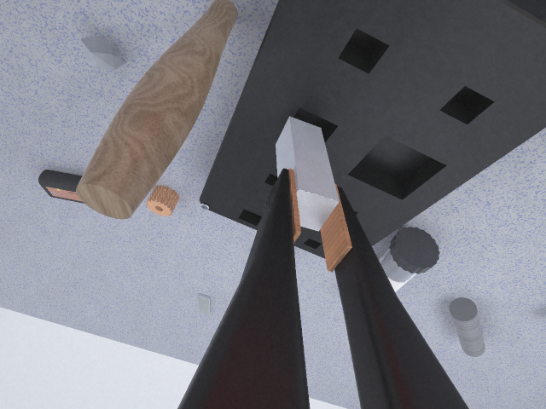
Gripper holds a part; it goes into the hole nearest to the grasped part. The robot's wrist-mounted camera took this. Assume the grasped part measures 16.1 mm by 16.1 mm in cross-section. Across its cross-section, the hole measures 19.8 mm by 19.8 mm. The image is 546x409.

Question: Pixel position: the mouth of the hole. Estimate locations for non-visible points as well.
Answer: [309, 130]

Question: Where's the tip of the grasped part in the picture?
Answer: [297, 136]

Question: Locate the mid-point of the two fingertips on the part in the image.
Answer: [305, 188]

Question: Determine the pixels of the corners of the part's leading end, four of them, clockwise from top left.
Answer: [289, 116], [321, 127], [305, 154], [275, 144]

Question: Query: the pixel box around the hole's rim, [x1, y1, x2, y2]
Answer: [283, 107, 338, 151]

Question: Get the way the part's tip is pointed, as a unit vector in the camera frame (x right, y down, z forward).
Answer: [-0.03, -0.64, 0.77]

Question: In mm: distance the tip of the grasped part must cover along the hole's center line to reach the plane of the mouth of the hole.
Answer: 4.7 mm

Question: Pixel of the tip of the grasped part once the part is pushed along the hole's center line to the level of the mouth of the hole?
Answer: [299, 129]

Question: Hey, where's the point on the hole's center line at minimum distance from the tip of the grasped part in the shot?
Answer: [307, 137]

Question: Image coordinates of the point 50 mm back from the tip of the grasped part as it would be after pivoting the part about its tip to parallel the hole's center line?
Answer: [272, 223]

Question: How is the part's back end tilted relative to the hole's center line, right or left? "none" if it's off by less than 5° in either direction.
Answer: right

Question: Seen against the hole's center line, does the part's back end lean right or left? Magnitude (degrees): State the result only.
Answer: right, 13°

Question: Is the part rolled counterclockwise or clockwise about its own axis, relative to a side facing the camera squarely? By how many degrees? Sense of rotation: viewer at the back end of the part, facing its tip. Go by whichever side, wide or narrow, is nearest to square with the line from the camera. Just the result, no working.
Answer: clockwise, 32°

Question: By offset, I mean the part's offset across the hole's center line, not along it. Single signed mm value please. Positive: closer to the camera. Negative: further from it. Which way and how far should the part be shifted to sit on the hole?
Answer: 1.2

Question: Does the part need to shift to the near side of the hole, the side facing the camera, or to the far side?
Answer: near

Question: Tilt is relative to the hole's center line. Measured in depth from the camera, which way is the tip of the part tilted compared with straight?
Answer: Away from the camera
